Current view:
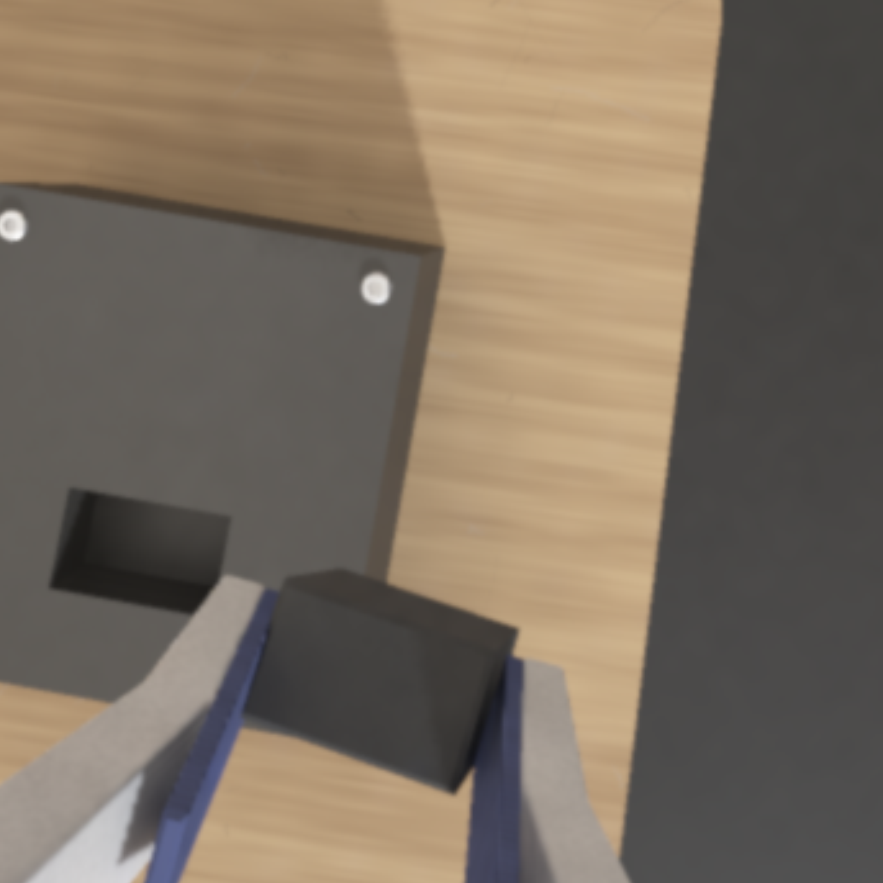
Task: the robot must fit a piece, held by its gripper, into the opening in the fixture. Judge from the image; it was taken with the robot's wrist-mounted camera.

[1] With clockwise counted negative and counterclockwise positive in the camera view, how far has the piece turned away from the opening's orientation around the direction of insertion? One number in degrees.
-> -6.7°
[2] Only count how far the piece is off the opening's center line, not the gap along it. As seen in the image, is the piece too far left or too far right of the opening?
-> Too far right
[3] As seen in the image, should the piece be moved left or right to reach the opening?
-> Left
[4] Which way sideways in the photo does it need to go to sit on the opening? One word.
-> left
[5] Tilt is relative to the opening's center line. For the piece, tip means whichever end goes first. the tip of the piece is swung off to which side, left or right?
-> right
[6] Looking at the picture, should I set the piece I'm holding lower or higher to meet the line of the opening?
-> higher
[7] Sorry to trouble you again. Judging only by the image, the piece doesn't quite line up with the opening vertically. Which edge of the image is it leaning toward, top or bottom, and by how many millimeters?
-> Bottom, 4.3 mm
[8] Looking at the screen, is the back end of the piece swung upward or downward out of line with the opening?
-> upward
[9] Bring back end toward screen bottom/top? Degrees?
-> Toward screen bottom, 14.0°
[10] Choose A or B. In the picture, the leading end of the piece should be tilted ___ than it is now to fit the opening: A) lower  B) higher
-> B
